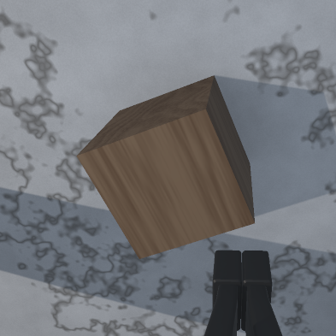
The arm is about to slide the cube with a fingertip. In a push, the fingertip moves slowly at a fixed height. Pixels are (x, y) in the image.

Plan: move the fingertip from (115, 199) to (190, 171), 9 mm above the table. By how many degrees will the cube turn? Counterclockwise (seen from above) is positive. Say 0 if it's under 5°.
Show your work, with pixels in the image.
In the image, it goes mostly right.
The center of mass is at (179, 160). Projected to the push's height, it's at (184, 143).
The push's line passes below the center of mass.
Pushing right, below the center of mass, turns it counterclockwise.
Answer: 36
